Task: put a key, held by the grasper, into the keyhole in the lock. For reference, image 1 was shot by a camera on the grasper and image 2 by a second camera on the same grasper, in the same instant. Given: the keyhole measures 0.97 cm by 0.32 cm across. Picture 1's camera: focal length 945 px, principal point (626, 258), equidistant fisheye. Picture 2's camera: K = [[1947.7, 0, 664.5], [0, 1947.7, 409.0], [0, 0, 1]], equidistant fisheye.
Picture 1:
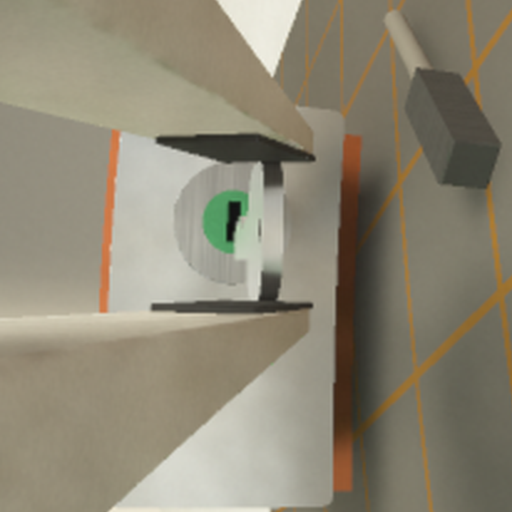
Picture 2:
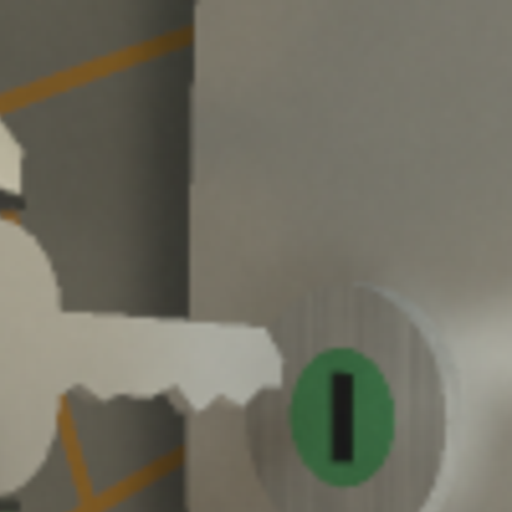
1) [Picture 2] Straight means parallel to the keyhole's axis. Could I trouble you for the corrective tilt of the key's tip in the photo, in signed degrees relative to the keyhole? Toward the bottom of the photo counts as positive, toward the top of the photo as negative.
-3°

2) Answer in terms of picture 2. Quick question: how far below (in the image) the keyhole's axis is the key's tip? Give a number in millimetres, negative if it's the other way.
-5.0

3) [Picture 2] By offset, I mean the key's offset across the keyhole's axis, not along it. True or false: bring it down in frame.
True

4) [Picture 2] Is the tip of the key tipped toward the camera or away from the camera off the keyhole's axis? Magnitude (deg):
away, 3°

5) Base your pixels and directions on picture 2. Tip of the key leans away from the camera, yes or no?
Yes

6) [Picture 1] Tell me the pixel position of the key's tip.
(239, 239)

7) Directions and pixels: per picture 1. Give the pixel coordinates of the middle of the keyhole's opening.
(233, 221)

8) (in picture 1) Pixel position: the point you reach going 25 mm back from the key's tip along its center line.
(252, 235)

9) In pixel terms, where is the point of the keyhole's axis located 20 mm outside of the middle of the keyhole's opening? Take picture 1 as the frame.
(246, 211)

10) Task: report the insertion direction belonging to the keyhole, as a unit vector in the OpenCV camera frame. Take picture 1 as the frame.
[-0.52, 0.07, 0.85]

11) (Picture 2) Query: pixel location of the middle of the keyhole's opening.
(341, 417)

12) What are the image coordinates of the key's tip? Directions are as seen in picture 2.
(273, 373)

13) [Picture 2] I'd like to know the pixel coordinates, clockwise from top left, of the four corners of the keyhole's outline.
(330, 371), (353, 372), (352, 464), (329, 462)

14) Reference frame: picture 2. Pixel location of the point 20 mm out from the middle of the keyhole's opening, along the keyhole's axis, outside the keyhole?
(209, 426)

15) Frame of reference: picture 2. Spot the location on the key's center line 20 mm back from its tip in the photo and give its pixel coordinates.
(137, 365)

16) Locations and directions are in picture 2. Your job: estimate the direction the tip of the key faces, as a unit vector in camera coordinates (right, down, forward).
[0.48, 0.02, 0.87]

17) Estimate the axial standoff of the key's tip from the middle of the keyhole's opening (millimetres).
10.4 mm

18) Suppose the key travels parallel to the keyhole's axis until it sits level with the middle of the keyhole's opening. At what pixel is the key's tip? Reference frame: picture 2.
(340, 371)

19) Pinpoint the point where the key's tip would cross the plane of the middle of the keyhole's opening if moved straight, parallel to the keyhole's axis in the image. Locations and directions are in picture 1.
(233, 243)

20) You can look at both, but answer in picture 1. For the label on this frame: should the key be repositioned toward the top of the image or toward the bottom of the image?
Top

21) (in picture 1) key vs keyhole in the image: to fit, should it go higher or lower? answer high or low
high
